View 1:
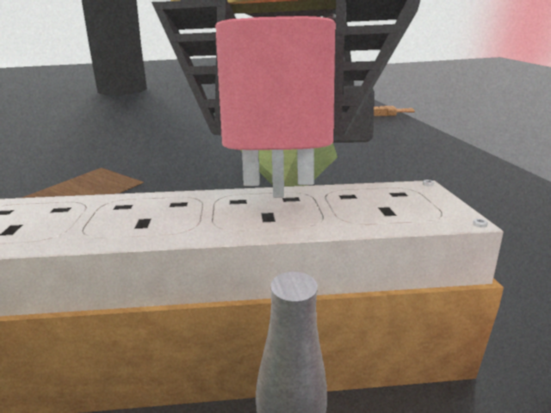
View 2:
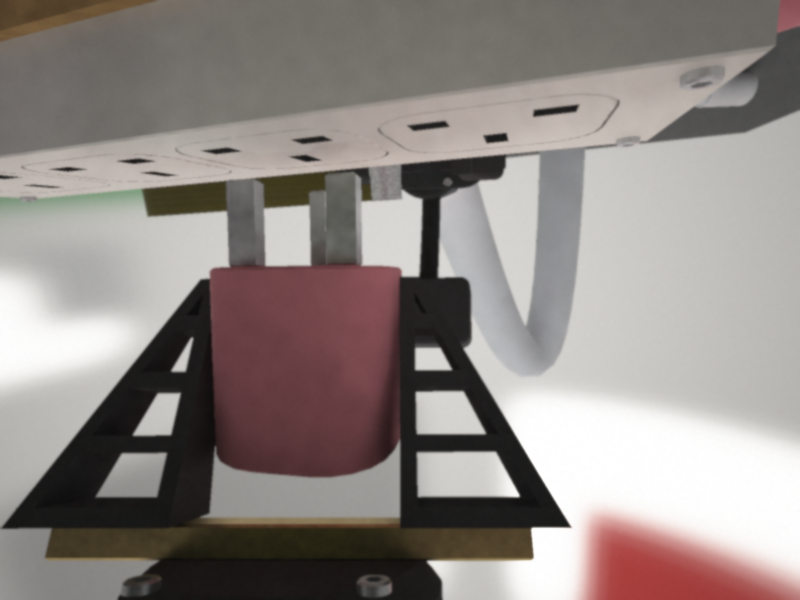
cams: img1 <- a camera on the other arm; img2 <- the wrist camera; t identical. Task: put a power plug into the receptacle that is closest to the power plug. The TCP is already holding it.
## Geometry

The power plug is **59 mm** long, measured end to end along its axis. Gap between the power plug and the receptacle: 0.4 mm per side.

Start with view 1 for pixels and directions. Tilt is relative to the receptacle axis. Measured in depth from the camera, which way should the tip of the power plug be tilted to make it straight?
Away from the camera

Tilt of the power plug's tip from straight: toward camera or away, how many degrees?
Toward, 6.2°

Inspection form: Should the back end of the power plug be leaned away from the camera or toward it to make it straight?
The back end should be leaned 6.2° toward the camera.

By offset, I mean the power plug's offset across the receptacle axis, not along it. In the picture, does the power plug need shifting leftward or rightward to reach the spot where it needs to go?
It needs shifting leftward.
